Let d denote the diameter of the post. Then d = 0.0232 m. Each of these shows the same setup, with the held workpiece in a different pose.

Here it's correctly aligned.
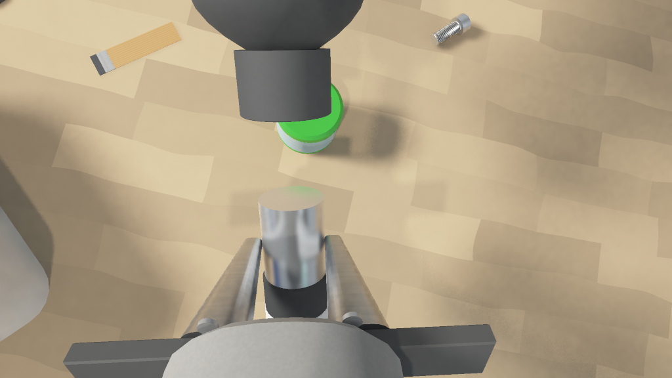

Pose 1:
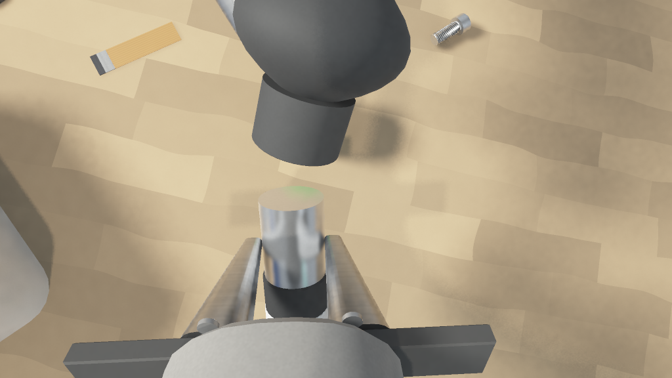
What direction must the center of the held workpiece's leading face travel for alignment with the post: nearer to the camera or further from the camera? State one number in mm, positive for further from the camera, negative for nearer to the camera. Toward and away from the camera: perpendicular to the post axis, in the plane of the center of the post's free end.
1

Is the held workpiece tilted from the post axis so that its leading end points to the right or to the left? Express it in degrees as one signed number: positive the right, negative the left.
-15
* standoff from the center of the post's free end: 20 mm

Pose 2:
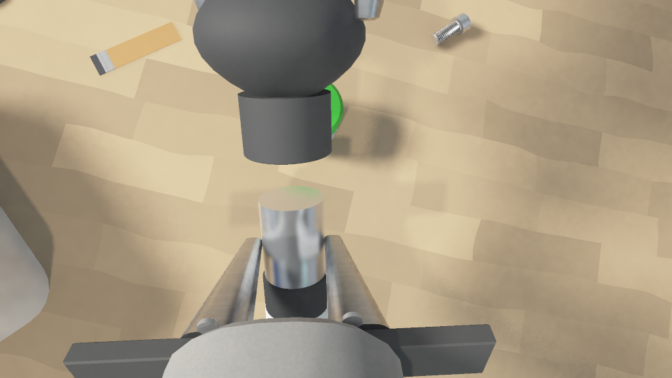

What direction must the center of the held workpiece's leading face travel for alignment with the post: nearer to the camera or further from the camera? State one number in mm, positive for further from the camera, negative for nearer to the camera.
0

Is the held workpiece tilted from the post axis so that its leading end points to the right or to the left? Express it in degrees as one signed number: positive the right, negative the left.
0
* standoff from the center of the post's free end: 17 mm

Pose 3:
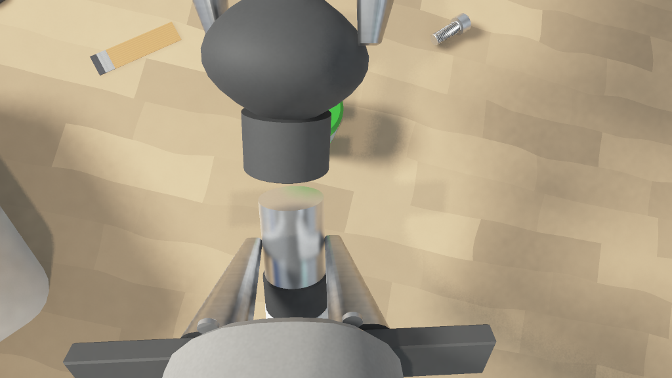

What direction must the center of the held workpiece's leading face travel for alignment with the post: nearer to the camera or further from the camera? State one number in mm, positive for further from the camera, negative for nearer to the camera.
-2

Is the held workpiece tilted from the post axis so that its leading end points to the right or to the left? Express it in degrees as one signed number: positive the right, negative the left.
-3
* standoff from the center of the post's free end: 10 mm
